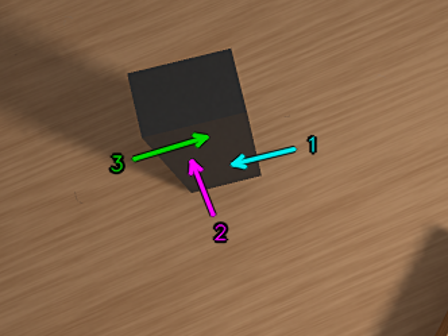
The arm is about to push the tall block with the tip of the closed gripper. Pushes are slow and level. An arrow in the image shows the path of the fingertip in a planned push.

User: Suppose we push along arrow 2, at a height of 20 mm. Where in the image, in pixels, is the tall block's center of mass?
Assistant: (207, 134)

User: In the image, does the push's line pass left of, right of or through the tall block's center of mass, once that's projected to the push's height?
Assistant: Left of it

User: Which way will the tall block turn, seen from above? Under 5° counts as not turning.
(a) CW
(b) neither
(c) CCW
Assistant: a
